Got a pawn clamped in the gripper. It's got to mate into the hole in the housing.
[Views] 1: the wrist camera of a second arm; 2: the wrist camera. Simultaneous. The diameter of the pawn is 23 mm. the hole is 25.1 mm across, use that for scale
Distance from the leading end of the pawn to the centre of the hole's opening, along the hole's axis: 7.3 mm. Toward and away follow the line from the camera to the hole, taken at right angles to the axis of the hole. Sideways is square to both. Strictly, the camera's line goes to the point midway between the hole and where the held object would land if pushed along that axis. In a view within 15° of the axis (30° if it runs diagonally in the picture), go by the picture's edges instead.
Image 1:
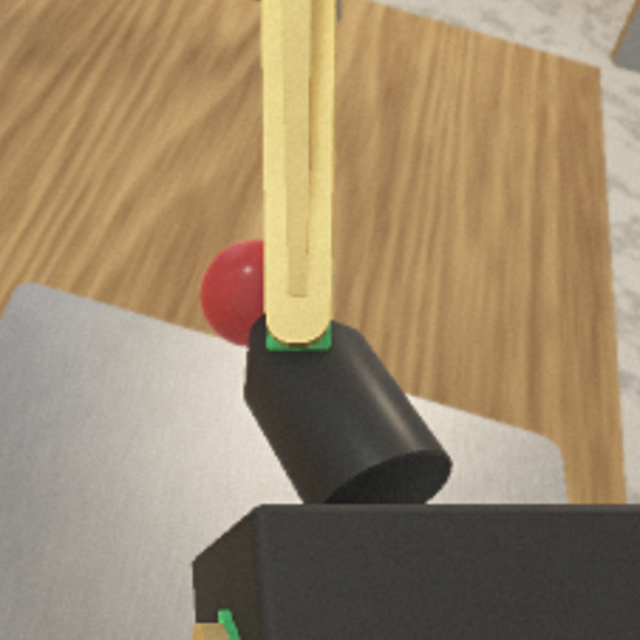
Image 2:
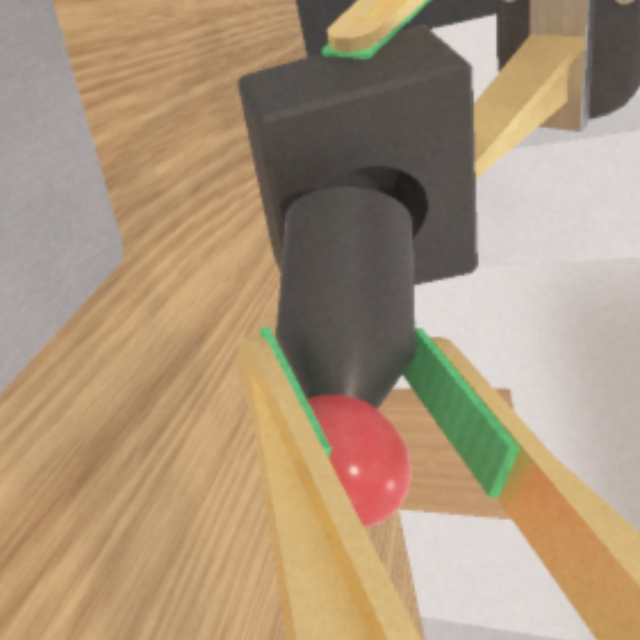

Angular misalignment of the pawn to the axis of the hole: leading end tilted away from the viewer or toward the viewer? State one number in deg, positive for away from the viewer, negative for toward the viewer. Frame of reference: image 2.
-10
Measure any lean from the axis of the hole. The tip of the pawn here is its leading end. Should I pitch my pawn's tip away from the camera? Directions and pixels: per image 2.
Yes.
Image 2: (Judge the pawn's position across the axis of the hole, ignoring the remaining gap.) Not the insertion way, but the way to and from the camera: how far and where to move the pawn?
7 mm farther from the camera
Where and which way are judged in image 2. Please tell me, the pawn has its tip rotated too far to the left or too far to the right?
Too far to the right.
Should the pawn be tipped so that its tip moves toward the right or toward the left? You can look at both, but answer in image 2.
Its tip should move toward the left.
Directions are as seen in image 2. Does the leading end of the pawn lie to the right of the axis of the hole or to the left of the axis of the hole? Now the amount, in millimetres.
left, 3 mm
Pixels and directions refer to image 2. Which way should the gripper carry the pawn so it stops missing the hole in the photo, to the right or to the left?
It should carry it to the right.
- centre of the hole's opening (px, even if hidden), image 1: [365, 536]
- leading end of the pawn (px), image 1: [384, 498]
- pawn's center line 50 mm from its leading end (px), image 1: [251, 289]
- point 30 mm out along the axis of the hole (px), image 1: [342, 353]
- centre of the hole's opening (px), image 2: [364, 217]
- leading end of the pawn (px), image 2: [346, 220]
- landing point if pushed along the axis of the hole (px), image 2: [335, 200]
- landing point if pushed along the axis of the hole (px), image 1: [391, 543]
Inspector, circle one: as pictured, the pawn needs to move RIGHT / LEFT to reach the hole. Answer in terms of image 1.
Left
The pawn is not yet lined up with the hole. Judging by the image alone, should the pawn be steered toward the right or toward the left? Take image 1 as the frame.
Toward the left
